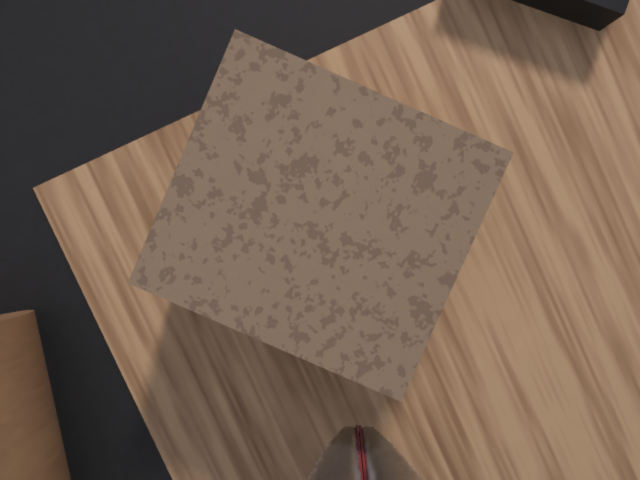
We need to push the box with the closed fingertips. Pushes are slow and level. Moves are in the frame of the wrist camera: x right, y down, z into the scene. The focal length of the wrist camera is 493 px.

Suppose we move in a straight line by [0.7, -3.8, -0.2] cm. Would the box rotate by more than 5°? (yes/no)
yes
